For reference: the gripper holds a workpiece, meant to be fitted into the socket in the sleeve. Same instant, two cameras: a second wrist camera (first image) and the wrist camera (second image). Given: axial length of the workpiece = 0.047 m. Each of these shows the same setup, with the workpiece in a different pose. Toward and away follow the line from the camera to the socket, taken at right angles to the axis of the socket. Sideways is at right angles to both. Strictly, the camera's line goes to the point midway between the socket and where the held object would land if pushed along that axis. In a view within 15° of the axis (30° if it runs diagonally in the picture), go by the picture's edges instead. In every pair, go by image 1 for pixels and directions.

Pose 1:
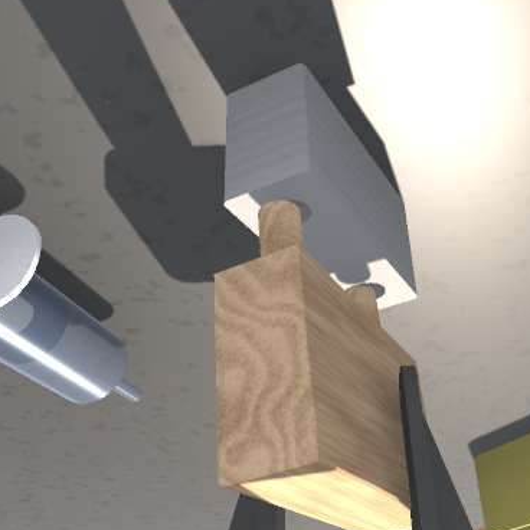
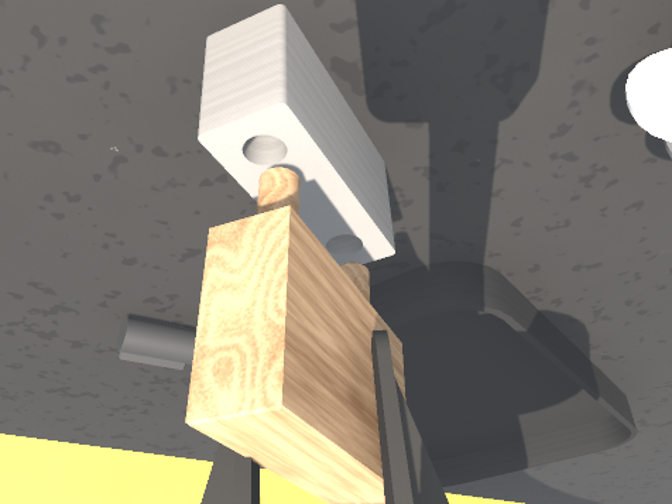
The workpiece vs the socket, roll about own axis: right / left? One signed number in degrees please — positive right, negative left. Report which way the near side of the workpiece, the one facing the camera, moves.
2
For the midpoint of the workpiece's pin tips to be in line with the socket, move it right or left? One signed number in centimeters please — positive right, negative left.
0.2
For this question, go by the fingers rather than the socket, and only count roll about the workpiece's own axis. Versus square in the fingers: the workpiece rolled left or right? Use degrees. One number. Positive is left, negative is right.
24
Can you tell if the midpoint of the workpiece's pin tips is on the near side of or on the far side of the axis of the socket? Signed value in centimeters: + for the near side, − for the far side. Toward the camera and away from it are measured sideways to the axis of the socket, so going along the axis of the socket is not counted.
0.5
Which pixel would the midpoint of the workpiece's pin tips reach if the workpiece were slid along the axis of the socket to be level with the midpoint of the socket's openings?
(321, 243)

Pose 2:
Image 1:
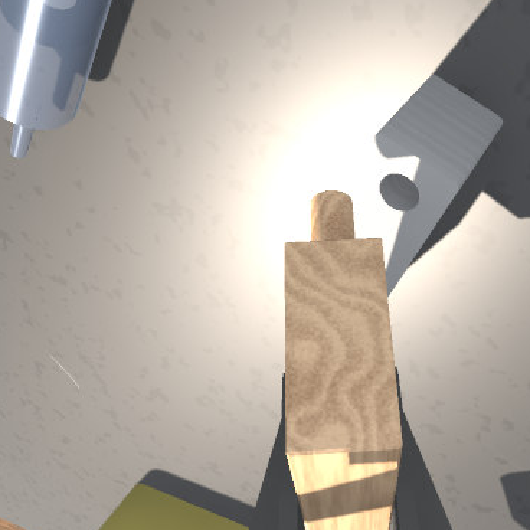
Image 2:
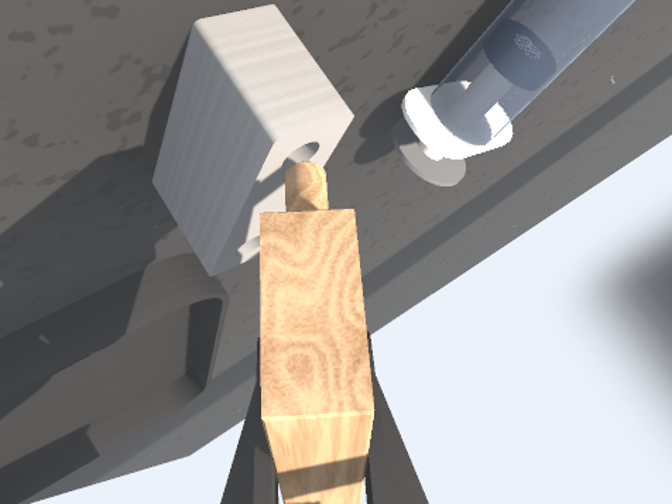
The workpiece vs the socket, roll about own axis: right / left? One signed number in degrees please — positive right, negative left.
-19
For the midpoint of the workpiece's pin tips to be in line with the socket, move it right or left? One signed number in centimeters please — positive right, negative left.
0.4
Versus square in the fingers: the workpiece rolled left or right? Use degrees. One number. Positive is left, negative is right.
0
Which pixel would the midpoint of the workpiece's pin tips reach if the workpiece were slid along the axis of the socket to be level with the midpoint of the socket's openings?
(349, 237)
